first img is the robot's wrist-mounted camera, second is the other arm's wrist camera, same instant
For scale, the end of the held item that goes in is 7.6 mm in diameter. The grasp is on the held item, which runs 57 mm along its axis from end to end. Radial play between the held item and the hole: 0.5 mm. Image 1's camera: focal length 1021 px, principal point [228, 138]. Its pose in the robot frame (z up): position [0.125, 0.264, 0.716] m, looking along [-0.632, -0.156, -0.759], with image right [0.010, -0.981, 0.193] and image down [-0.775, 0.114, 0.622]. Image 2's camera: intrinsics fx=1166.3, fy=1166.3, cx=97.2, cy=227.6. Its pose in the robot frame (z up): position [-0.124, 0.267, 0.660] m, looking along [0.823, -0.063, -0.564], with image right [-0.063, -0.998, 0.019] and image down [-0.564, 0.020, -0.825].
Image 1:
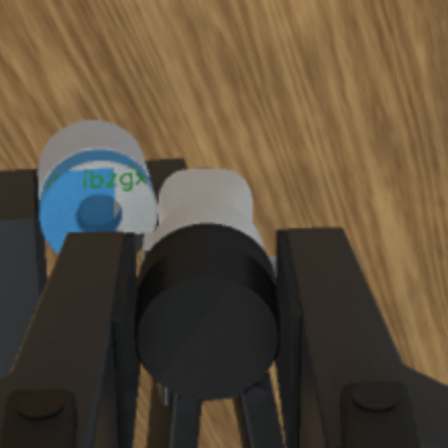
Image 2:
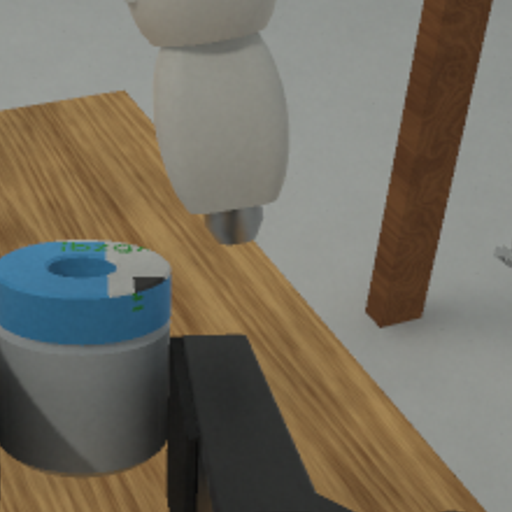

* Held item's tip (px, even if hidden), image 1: [204, 180]
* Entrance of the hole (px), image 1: [99, 216]
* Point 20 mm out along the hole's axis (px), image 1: [108, 265]
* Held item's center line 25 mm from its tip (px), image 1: [205, 238]
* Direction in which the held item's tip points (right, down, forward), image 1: [-0.03, -0.34, 0.94]
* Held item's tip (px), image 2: [236, 238]
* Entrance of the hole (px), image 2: [82, 265]
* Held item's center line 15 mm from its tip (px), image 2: [220, 125]
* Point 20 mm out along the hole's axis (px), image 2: [81, 105]
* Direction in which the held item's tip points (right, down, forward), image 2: [0.16, 0.95, 0.26]
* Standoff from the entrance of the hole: 1.4 mm
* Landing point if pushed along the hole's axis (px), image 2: [236, 249]
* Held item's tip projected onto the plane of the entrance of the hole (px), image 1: [203, 177]
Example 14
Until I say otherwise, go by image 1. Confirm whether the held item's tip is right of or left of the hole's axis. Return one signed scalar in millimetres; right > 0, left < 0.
+20.8
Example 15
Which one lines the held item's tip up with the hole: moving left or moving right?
Left
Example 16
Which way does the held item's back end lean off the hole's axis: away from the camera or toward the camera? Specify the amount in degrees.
Toward, 3 degrees
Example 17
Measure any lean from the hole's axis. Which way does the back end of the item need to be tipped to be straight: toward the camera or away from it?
The back end needs to be tipped away from the camera.
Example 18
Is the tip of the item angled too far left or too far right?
Too far right
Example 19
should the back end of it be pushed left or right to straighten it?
right
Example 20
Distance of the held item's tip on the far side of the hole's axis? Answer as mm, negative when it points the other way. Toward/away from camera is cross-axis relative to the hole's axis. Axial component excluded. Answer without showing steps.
-1.6
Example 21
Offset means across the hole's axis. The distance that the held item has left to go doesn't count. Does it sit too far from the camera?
No.
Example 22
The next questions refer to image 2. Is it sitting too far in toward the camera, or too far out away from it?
Too far out away from it
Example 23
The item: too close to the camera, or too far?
Too far
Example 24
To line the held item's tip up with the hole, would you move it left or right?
Left
